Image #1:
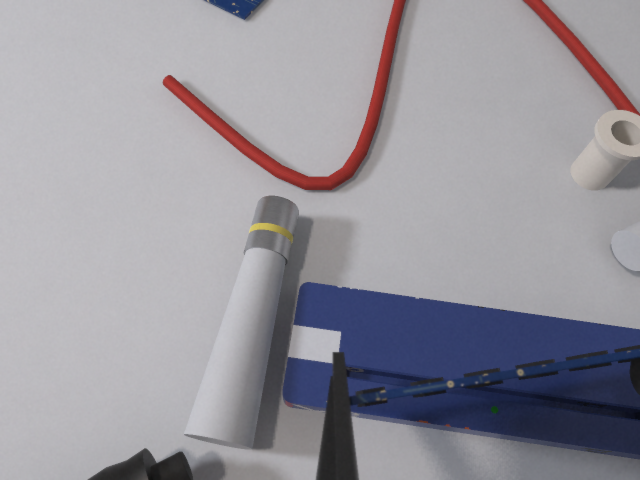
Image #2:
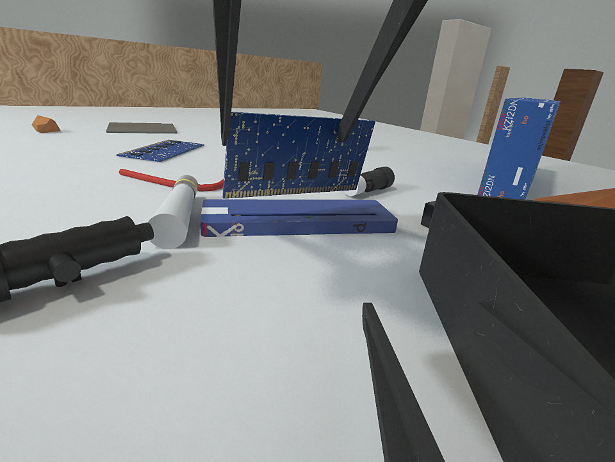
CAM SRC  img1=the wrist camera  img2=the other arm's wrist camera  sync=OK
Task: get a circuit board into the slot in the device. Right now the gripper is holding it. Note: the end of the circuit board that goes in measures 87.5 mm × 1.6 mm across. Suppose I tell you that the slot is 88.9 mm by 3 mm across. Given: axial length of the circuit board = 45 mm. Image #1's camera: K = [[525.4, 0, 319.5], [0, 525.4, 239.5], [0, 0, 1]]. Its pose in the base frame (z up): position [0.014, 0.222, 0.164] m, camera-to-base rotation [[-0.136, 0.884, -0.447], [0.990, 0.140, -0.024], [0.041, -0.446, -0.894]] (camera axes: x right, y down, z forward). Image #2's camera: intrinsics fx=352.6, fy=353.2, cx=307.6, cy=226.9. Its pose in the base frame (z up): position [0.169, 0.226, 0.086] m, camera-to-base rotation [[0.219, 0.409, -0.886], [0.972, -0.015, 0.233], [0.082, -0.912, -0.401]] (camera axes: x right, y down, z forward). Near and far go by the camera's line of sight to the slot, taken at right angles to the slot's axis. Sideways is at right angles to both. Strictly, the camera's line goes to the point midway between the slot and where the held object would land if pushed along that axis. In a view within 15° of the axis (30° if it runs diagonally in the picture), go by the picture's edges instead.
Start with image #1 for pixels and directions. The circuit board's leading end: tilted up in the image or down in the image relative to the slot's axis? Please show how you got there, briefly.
Leading end at [482, 378]
30 mm back along its center line: [536, 369]
If it were straight, that would be at [525, 349]
The difference has a component of 22.9 px down in the image
At about 4.94 px/mm, that's 22.9 / 4.94 = 4.6 mm
Its rear end leans asin(4.6 / 30) = 9° that way, so its leading end points up in the image
So: up
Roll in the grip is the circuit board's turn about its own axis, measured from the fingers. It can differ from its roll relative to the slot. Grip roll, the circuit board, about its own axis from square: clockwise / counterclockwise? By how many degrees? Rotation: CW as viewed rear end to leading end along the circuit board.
9° counterclockwise
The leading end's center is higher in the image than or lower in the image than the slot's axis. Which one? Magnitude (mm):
4.8 mm higher
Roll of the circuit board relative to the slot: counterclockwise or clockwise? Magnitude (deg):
17° counterclockwise
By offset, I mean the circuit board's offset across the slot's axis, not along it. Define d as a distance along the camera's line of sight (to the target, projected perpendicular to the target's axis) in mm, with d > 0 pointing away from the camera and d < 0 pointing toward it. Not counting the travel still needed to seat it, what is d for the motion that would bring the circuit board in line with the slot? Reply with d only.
5.8
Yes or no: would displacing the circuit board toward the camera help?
No
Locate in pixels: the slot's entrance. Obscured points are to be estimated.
[494, 392]
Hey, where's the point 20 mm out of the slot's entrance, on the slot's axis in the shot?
[520, 378]
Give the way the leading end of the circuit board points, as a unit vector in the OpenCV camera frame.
[-0.10, 0.31, 0.95]
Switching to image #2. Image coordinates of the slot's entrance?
[307, 214]
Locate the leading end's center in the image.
[296, 193]
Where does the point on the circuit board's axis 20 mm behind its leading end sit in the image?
[302, 161]
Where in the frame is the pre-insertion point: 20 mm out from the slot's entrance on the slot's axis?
[309, 182]
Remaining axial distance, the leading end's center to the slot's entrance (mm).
13.0 mm
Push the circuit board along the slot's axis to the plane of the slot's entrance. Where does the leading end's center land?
[294, 214]
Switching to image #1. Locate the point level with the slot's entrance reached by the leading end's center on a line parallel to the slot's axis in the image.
[468, 387]
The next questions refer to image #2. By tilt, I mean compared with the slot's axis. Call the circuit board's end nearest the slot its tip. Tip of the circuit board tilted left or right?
Left
